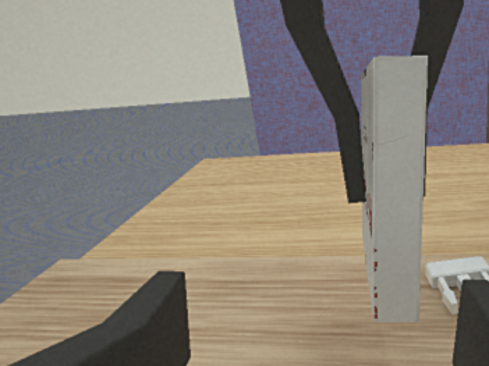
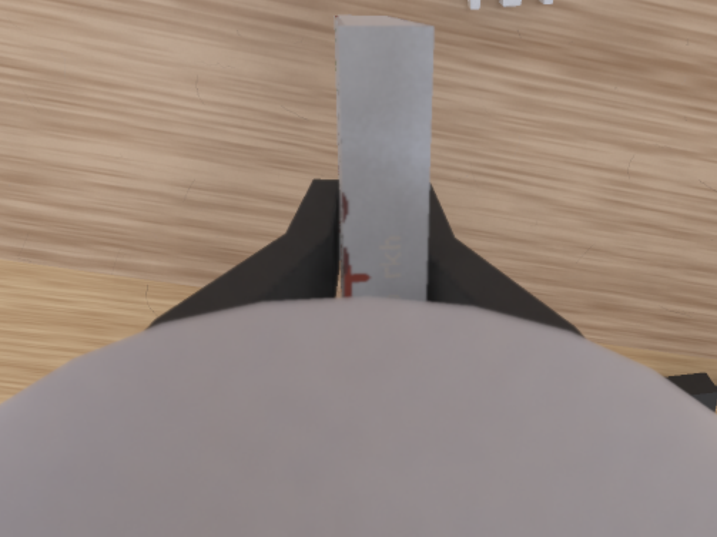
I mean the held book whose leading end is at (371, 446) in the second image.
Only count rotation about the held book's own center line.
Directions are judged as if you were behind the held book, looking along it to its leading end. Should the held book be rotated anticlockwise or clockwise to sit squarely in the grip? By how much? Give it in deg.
5 degrees clockwise

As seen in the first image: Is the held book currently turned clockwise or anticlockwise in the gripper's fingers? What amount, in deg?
5 degrees clockwise

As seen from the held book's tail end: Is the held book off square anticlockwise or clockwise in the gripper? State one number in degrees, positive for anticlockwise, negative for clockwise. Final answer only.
5

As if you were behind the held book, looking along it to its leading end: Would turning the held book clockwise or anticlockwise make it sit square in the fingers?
Clockwise
